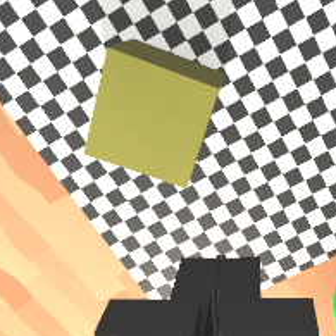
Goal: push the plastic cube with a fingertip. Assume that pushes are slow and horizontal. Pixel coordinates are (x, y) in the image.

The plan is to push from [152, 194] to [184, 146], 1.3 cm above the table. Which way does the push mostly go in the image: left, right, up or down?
up

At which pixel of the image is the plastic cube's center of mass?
[159, 111]

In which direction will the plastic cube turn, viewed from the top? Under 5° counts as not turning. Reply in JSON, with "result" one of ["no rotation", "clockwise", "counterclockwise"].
{"result": "counterclockwise"}
